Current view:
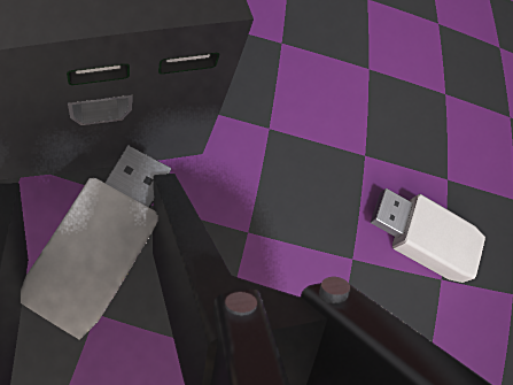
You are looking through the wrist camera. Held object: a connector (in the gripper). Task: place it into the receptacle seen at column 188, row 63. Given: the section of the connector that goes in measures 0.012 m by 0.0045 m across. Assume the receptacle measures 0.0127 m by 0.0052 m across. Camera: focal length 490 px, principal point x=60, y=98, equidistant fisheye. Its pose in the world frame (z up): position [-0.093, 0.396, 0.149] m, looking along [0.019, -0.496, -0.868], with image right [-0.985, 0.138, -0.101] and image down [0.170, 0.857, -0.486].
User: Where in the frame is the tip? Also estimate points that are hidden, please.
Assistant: x=148, y=159

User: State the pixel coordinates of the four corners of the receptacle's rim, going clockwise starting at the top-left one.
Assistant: x=161, y=60, x=218, y=53, x=214, y=66, x=160, y=73

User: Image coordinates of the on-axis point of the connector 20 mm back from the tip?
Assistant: x=107, y=229

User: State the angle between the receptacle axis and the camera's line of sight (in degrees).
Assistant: 59°

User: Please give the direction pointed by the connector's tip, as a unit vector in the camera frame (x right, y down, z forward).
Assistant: [0.54, -0.76, 0.36]

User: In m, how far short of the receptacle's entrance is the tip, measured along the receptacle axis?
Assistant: 0.0132 m

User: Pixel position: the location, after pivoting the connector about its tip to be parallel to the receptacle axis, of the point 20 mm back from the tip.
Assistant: x=162, y=239

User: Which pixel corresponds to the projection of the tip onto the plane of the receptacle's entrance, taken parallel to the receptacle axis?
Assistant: x=140, y=111

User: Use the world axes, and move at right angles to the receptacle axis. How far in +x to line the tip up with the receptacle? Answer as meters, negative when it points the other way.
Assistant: -0.0102

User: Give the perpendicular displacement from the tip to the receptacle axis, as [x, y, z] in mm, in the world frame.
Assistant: [-10.2, 0.5, 20.2]

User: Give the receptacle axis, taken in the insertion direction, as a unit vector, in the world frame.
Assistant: [-0.05, -1.00, 0.00]

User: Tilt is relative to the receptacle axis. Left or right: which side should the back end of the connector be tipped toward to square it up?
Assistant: Right

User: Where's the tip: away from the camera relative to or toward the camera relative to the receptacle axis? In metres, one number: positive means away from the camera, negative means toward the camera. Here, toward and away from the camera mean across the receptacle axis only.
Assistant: 0.0179

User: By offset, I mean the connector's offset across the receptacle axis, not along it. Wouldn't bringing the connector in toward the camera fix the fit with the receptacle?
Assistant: Yes
